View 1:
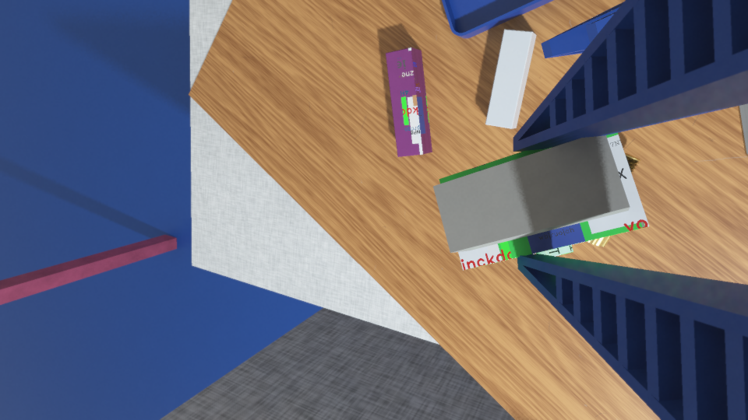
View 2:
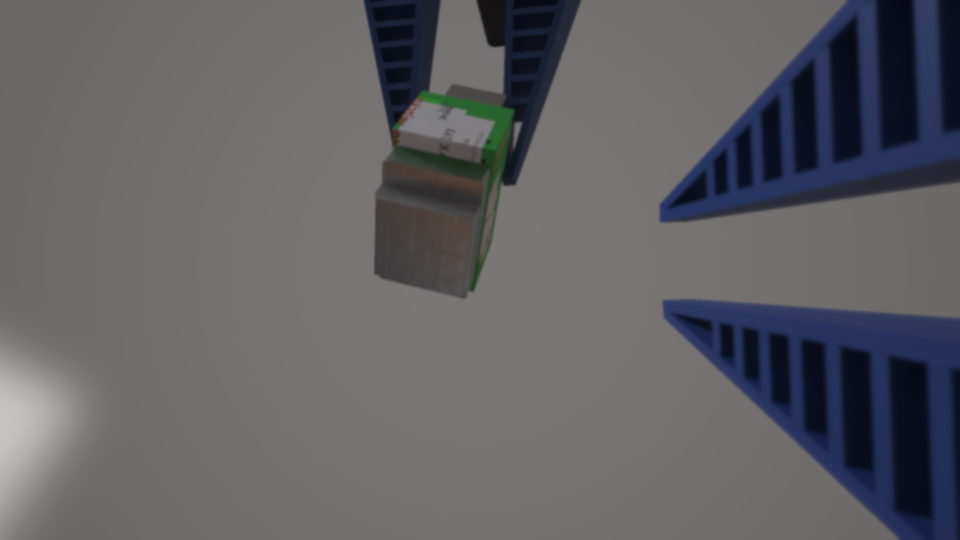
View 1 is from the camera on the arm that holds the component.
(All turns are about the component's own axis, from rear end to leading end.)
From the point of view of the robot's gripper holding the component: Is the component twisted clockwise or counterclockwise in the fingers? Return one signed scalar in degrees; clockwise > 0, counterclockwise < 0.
-14.3
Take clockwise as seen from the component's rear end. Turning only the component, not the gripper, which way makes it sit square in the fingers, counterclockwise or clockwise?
clockwise
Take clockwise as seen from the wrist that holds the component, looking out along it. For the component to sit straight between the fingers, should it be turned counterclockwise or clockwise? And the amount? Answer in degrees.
14.3° clockwise
